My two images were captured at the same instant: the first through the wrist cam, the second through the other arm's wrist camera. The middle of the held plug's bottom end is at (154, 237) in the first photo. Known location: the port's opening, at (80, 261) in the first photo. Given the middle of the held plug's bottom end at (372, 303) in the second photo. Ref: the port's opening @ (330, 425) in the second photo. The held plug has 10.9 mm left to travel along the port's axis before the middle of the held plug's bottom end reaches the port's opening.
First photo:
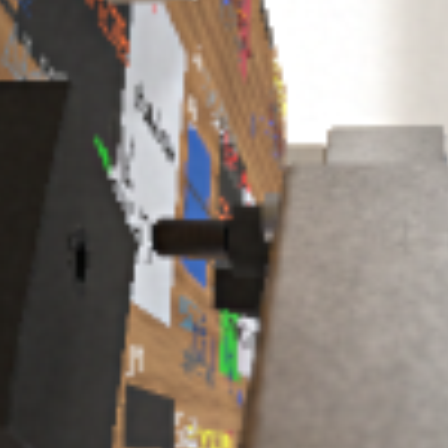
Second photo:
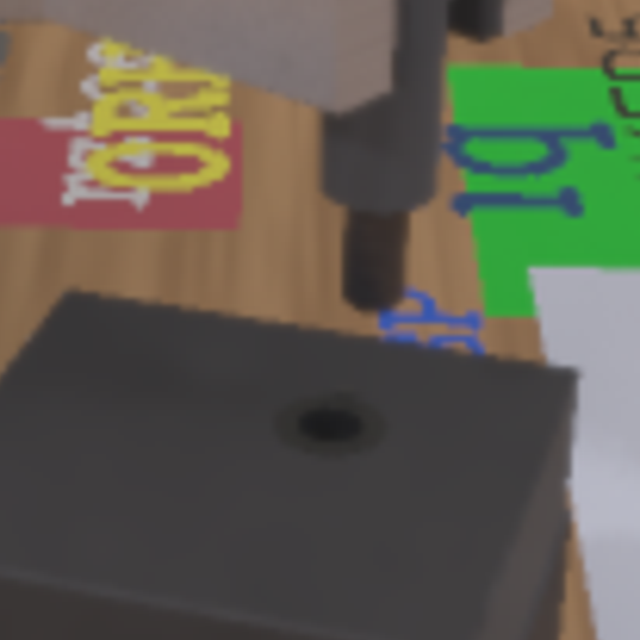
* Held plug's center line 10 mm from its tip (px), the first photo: (226, 239)
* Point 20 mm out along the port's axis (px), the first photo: (221, 266)
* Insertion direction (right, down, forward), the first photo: [-1.00, 0.00, 0.00]
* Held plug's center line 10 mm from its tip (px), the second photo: (377, 196)
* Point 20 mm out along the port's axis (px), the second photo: (337, 216)
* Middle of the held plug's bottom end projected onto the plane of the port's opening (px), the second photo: (367, 413)
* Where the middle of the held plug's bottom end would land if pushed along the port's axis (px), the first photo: (78, 235)
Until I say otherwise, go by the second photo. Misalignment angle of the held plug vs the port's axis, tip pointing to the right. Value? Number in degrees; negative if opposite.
0
